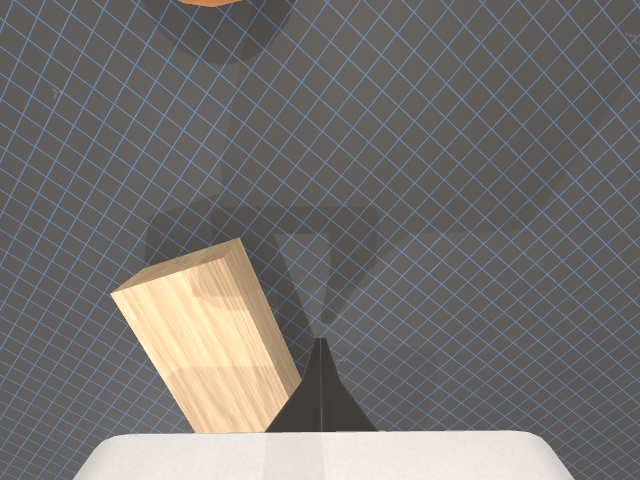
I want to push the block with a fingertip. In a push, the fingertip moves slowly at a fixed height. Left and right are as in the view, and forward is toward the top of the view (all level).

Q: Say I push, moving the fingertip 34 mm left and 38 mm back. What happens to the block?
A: It slides, and turns clockwise by about 30° (seen from above).
